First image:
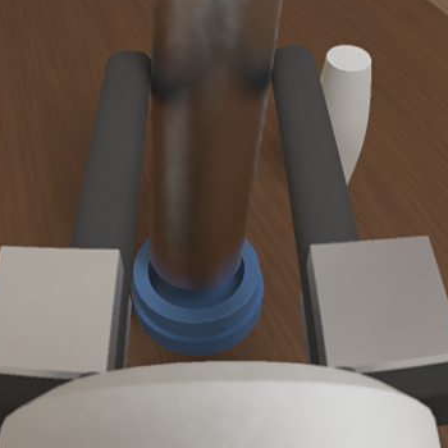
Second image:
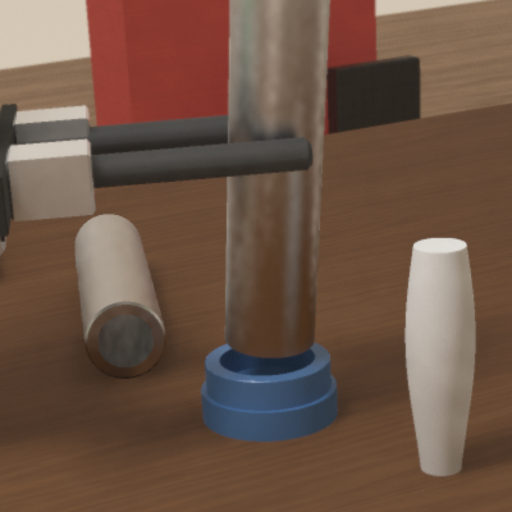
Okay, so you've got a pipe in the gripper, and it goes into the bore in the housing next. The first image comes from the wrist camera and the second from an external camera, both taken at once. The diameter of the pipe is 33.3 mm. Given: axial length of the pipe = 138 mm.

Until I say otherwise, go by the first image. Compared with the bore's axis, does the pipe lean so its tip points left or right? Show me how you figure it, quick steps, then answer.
Tip at (195, 253)
50 mm back along its center line: (204, 149)
If it were straight, that would be at (189, 156)
The difference has a component of 15.8 px right
At about 3.32 px/mm, that's 15.8 / 3.32 = 4.8 mm
Its top leans asin(4.8 / 50) = 6° that way, so its tip points left
Answer: Left
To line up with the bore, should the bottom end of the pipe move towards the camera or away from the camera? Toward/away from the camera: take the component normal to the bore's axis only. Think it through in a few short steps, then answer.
The first image: tip at (195, 253), bore at (196, 268)
The second image: tip at (269, 338), bore at (267, 358)
Let g be the gap along the axis, d the offset away from the first image's camera, and s the offset to the right in the first image
s ≈ 0.1 mm
In the first image it looks 5.4 mm out along the axis: 0.56 g + 0.83 d = 5.4
In the second image it looks 7.2 mm out along the axis: 0.93 g + 0.06 d - 0.35 s = 7.2
Solving: g = 7.7 mm, d = 1.3 mm
Answer: Towards
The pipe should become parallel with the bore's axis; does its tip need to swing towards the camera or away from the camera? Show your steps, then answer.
Tip at (195, 253)
50 mm back along its center line: (204, 149)
If it were straight, that would be at (189, 156)
The difference has a component of 6.6 px away from the camera
At about 2.32 px/mm, that's 6.6 / 2.32 = 2.8 mm
Its top leans asin(2.8 / 50) = 3° that way, so its tip points towards the camera
Answer: Away
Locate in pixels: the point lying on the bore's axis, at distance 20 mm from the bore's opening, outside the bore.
(194, 235)
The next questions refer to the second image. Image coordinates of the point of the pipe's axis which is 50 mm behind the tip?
(273, 211)
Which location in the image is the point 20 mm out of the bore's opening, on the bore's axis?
(264, 307)
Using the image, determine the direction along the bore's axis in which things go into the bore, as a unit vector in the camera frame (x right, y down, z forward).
[0.08, 0.93, 0.35]
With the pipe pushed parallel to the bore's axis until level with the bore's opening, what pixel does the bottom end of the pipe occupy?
(270, 357)
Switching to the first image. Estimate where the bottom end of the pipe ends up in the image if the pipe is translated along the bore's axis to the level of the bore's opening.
(196, 265)
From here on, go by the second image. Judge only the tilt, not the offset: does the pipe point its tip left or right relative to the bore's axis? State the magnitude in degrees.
Left, 4°
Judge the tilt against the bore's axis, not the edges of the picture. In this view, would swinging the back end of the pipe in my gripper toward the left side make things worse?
No
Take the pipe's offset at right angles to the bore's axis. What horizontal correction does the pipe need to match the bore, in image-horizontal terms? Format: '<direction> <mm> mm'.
left 1.3 mm
